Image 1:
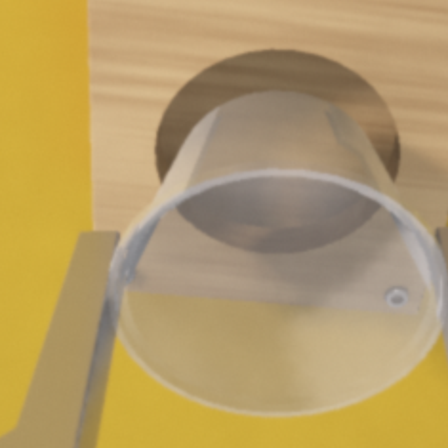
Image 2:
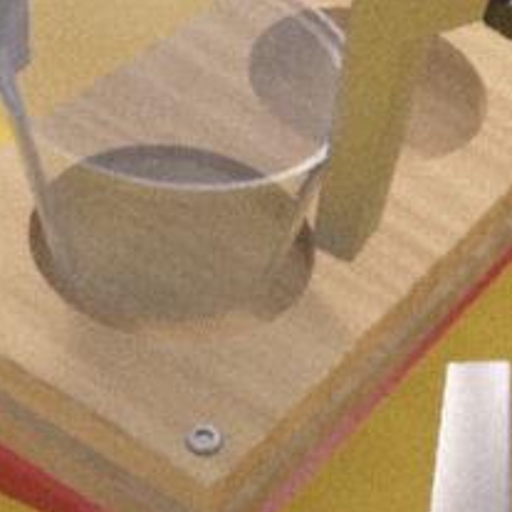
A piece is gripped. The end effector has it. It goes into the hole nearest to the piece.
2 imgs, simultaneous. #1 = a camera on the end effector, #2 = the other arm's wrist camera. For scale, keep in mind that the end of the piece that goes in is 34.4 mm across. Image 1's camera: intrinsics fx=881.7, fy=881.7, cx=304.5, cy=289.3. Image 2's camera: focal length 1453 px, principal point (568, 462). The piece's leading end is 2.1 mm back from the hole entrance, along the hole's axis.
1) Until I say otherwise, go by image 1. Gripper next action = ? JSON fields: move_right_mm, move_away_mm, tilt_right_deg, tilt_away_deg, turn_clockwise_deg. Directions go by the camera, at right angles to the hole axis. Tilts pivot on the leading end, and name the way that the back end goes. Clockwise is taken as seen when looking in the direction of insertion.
{"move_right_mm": 0.1, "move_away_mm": -2.2, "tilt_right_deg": 0, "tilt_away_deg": 0, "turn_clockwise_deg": 0}
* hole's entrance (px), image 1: (278, 161)
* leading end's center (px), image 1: (278, 178)
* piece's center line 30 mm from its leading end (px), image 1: (279, 298)
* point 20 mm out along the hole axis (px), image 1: (279, 235)
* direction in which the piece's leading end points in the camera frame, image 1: [-0.03, -0.68, 0.73]
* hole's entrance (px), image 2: (176, 237)
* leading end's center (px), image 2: (168, 236)
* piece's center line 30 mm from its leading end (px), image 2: (178, 75)
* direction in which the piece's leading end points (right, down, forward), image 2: [-0.25, 0.60, 0.76]
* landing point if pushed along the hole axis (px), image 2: (167, 246)
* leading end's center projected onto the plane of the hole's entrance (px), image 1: (277, 171)
